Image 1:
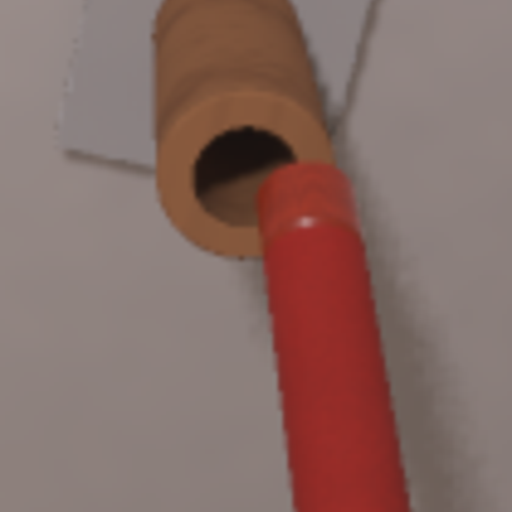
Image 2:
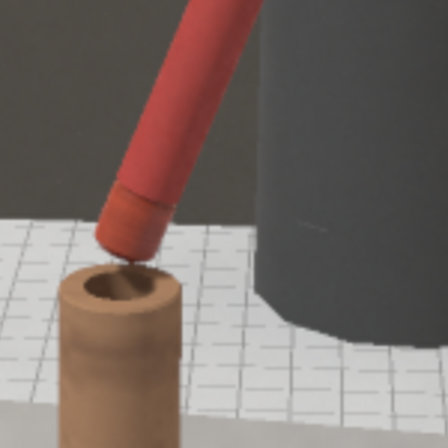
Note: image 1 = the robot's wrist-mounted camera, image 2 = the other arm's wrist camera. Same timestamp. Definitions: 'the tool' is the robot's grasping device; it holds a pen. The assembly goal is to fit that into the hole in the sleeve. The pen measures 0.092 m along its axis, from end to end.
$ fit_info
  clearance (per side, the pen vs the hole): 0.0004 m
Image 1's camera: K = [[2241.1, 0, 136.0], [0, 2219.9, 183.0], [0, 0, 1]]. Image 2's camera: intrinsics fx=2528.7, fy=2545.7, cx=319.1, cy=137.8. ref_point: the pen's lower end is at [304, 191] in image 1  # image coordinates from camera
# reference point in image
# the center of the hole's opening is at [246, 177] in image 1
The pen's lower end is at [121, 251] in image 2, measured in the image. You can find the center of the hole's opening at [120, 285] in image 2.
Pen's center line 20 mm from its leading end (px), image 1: [328, 354]
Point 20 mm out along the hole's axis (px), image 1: [258, 259]
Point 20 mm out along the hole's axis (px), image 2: [121, 138]
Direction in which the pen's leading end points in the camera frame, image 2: [-0.39, 0.89, 0.23]
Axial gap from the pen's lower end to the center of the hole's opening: 0.27 cm
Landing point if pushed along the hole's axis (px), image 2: [121, 270]
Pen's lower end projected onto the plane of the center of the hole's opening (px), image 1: [302, 181]

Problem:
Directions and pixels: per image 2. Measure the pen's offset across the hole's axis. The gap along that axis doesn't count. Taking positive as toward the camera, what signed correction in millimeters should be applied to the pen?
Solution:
+4.9 mm

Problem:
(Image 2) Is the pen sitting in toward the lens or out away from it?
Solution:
out

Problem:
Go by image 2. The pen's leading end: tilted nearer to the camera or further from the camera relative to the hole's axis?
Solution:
Nearer

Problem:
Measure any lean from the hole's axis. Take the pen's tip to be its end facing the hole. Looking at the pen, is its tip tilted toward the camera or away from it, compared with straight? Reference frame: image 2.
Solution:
toward
